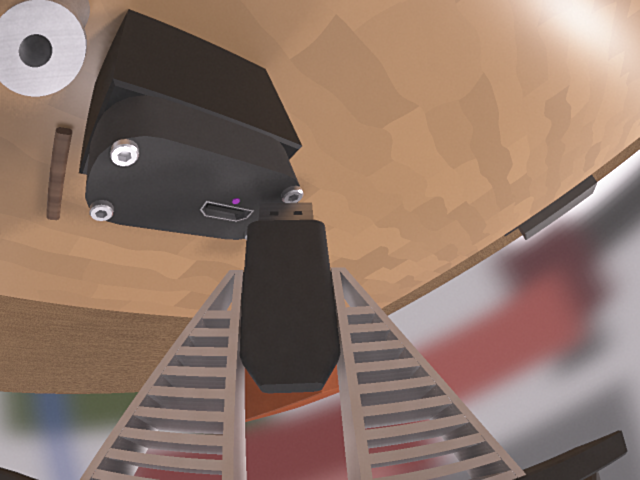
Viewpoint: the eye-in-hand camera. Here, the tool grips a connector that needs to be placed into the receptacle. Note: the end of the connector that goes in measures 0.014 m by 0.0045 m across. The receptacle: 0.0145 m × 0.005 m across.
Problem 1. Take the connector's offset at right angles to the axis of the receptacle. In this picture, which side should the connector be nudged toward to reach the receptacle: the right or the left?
It should be nudged toward the left.

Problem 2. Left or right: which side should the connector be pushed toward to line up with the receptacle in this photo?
left

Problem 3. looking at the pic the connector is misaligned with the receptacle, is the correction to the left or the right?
to the left

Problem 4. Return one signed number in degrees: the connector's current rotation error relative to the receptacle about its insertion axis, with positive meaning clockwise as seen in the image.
-37.6

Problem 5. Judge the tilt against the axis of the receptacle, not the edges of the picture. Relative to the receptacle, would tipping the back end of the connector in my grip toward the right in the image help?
Yes

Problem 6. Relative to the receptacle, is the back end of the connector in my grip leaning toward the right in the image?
No

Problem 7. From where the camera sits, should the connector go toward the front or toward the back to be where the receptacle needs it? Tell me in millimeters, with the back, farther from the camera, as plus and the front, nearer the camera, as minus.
-1 mm

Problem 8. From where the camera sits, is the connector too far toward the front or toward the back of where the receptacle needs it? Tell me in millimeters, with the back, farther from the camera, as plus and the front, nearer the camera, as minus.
+1 mm

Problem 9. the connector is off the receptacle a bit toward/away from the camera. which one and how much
away, 1 mm

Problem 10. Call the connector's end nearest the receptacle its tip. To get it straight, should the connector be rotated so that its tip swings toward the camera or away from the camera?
Toward the camera

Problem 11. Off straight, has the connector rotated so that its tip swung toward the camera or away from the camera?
Away from the camera
